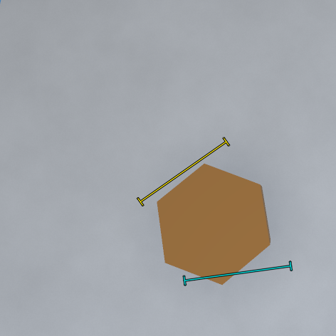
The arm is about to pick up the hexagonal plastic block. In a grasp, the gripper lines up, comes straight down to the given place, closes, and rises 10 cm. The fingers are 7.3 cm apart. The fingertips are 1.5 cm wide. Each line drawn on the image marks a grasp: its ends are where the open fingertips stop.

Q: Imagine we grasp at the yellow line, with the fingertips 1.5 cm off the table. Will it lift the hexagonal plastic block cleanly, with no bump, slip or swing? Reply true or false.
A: false
